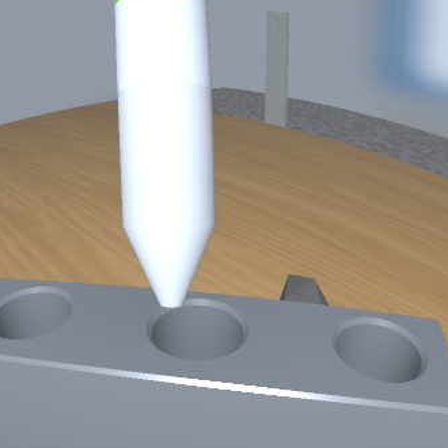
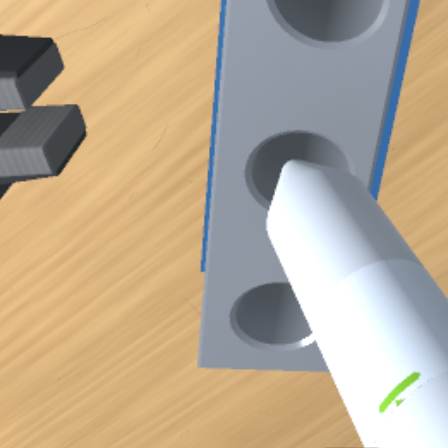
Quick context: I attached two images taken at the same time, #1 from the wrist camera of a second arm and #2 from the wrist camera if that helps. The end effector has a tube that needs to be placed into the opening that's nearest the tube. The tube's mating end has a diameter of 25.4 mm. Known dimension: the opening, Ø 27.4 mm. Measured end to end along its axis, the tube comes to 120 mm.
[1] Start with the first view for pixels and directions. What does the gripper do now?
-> Swing the tube's tail end 21° nearer to the camera, pivoting on its tip. Shift the tube 7.5 mm to the right. Then guide it straight in.
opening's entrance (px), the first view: (197, 326)
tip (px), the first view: (171, 304)
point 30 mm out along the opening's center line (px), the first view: (197, 234)
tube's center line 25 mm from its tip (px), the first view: (169, 216)
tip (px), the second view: (294, 169)
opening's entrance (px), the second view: (301, 176)
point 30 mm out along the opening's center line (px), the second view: (290, 241)
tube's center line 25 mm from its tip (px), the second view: (323, 219)
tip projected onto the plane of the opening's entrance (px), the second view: (296, 154)
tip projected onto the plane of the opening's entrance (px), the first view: (172, 328)
